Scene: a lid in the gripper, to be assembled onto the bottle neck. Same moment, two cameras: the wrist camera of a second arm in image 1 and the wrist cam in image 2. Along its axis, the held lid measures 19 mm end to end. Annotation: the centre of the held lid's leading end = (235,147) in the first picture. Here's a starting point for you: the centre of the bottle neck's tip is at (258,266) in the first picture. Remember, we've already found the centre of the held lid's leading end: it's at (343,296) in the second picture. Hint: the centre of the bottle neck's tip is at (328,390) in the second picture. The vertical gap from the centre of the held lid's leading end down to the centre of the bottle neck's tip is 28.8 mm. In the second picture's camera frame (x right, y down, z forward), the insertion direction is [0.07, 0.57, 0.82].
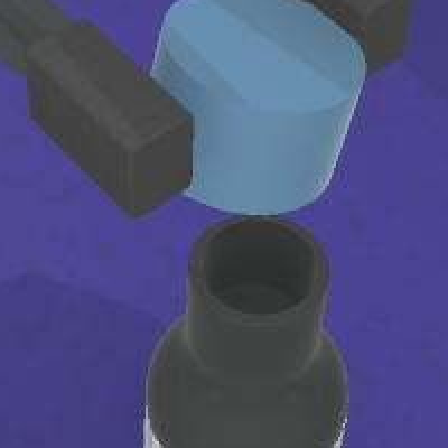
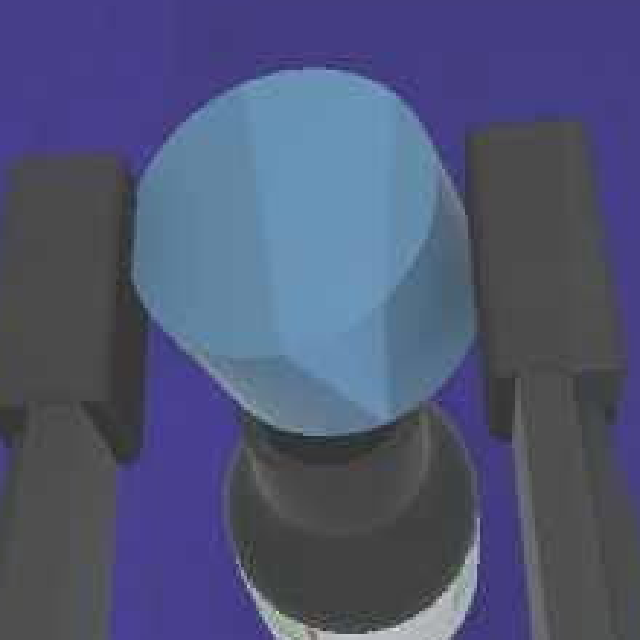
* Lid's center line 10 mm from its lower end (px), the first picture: (250,94)
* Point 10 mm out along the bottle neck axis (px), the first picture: (262,227)
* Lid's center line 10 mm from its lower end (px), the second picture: (310,250)
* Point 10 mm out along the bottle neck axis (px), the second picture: (320,353)
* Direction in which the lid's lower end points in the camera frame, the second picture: [0.31, 0.53, 0.79]
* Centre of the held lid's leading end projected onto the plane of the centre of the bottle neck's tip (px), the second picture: (362,413)
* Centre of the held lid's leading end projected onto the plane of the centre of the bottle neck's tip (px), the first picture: (227,266)

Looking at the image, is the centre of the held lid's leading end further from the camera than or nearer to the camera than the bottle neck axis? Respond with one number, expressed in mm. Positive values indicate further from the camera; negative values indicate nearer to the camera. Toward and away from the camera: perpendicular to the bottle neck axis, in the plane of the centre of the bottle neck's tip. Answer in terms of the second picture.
-3.7

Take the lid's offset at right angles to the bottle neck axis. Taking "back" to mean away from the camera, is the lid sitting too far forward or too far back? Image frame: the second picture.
too far forward

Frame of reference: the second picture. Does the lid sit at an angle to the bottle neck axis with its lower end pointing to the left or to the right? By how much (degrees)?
14 degrees right

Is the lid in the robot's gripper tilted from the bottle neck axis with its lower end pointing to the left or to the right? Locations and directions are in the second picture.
Right

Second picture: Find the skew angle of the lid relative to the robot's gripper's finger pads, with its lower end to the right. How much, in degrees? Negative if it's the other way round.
14

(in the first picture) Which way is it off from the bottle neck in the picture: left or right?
Left
